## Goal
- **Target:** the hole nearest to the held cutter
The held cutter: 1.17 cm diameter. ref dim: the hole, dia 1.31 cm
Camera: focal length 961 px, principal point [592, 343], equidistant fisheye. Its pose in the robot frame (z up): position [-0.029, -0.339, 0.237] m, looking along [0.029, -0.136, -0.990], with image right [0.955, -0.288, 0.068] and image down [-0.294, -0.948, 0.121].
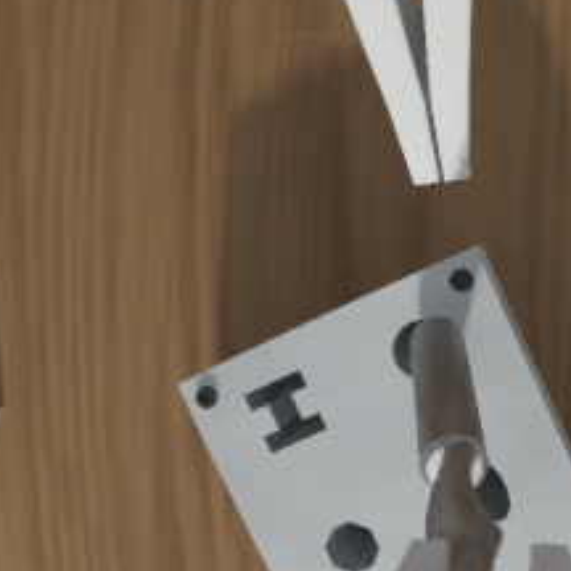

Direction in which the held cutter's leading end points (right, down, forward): [-0.20, -0.42, 0.88]
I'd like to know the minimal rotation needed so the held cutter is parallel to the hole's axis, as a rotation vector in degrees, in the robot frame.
[-20, -2, 0]
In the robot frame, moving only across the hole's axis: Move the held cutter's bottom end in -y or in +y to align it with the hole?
-y
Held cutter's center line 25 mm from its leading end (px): [444, 394]
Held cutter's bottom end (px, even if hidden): [437, 339]
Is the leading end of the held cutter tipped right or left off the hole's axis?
Left
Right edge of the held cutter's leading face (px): [458, 337]
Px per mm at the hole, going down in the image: 4.6
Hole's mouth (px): [422, 350]
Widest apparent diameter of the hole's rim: 60 px
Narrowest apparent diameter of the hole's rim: 59 px
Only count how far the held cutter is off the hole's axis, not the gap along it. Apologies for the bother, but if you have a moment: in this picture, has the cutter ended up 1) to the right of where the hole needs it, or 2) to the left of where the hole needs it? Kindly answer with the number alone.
1
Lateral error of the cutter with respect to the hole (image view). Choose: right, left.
Right
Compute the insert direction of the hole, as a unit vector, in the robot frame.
[0.00, 0.00, -1.00]
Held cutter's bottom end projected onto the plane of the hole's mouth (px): [438, 337]
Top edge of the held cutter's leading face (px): [437, 319]
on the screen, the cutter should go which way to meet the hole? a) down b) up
a
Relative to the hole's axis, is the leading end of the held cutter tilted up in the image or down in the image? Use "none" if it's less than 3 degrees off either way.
Up
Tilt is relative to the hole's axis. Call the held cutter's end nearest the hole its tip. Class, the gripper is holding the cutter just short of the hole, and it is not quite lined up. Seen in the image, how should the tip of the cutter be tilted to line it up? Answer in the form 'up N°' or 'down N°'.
down 18°
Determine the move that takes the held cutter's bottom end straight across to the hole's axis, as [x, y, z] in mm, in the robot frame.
[-4.1, -1.5, 0.0]
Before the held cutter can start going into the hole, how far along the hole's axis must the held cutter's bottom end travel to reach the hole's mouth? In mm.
Hard to tell from nearly end-on: probably 0 to 14 mm. A side view would help.
